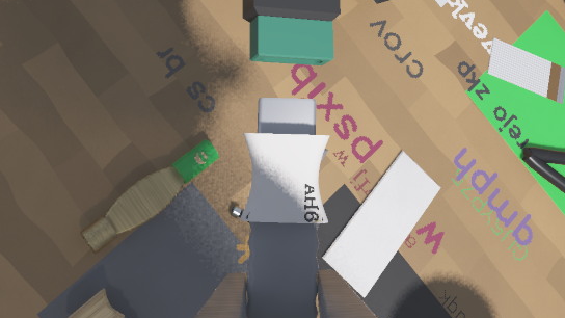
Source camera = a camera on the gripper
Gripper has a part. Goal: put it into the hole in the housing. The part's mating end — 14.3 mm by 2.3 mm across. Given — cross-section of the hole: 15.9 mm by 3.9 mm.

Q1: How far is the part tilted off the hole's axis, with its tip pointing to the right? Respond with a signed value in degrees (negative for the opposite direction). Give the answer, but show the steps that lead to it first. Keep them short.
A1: Tip at [287, 98]
50 mm back along its center line: [281, 312]
If it were straight, that would be at [290, 316]
The difference has a component of 9.0 px to the left
At about 4.34 px/mm, that's 9.0 / 4.34 = 2.1 mm
Its rear end leans asin(2.1 / 50) = 2° that way, so its tip points to the right
So: +2
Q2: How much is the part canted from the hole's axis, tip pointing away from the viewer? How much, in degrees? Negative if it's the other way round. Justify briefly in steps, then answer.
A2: If it were straight, the part would be seen about 80° from end-on
It's seen about 87° from end-on
Its rear end leans 87 - 80 = 7° away from the viewer, so its tip points toward the viewer
So: -7
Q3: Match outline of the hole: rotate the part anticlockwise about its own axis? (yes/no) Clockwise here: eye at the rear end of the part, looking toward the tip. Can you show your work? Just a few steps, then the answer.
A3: Across its tip, its midline runs from [260, 97] to [314, 99]
Matched to the hole, that would run from [261, 97] to [312, 99]
So it's rolled about 18° anticlockwise
So: no
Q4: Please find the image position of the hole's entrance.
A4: [291, 60]
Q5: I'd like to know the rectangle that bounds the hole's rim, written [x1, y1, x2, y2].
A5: [258, 57, 324, 64]
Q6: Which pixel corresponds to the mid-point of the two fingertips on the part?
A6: [281, 277]
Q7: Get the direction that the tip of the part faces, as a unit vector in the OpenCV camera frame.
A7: [0.03, -0.99, 0.15]
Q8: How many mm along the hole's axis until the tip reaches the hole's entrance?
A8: 8.9 mm
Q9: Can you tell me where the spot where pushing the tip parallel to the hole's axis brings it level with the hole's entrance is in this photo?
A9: [286, 63]
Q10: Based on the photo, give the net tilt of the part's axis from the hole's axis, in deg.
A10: 7
